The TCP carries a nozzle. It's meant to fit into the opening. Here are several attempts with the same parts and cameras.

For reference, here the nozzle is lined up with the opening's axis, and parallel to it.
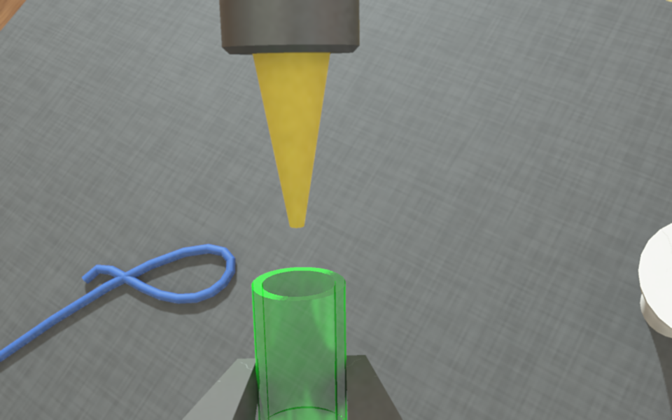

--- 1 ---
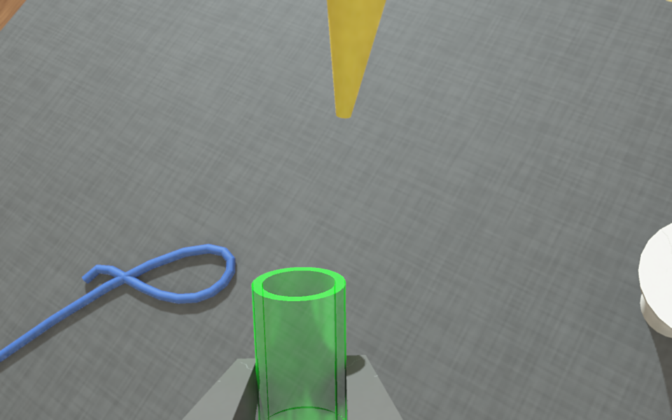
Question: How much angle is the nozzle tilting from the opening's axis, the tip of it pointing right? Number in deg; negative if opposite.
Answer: -6
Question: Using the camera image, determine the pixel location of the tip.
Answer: [343, 115]

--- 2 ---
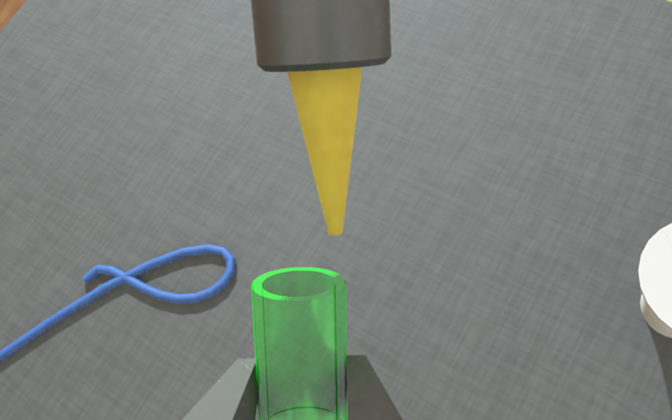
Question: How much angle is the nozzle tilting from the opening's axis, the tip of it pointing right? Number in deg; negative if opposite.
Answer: 3
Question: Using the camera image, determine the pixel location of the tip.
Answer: [335, 233]

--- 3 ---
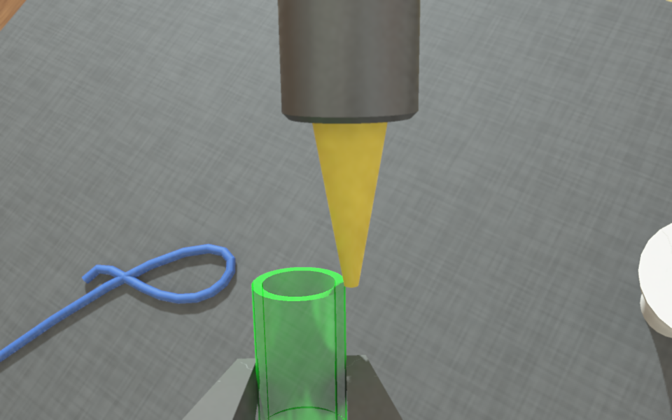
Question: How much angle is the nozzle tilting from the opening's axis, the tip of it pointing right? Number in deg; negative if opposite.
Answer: 0
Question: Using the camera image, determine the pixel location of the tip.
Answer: [351, 284]

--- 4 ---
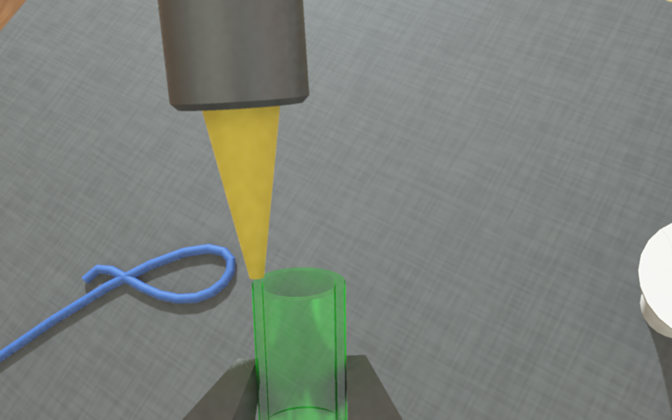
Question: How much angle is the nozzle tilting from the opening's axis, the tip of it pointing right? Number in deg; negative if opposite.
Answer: 2
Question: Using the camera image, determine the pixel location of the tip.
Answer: [256, 276]

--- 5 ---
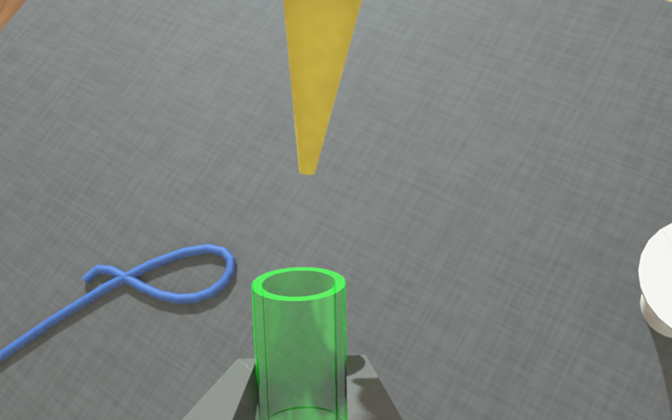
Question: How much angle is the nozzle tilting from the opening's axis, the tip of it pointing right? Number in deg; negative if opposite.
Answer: -6
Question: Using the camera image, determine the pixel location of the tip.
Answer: [307, 172]

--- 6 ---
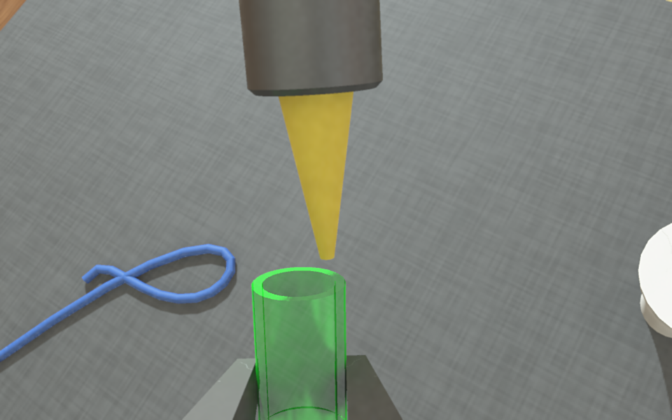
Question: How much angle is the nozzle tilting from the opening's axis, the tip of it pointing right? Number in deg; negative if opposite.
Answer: 3
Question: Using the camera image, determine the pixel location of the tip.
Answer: [327, 257]

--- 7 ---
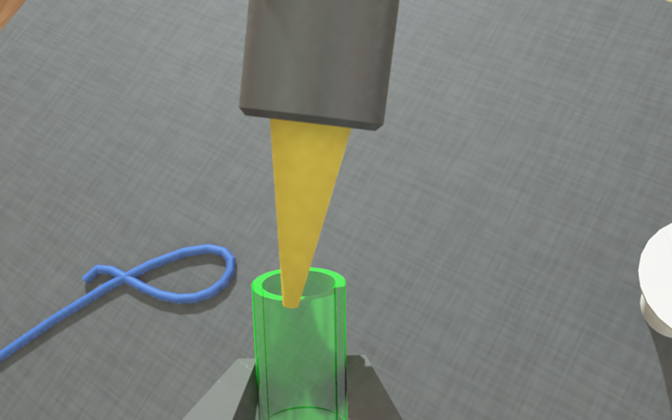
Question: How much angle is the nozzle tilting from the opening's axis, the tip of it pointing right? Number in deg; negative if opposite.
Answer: -8
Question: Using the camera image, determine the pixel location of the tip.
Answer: [290, 305]
